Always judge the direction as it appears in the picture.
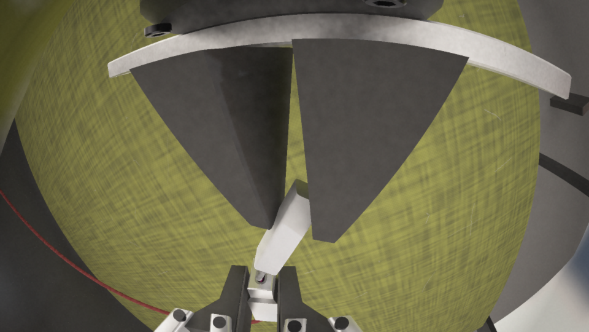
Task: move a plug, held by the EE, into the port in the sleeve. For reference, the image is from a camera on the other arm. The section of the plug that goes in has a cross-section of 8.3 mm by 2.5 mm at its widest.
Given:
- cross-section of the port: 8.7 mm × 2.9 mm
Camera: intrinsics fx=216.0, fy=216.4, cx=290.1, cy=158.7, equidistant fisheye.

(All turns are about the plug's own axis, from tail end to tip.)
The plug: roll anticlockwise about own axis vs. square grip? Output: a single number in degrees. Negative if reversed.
+21
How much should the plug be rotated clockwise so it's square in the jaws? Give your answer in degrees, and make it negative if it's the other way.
+21
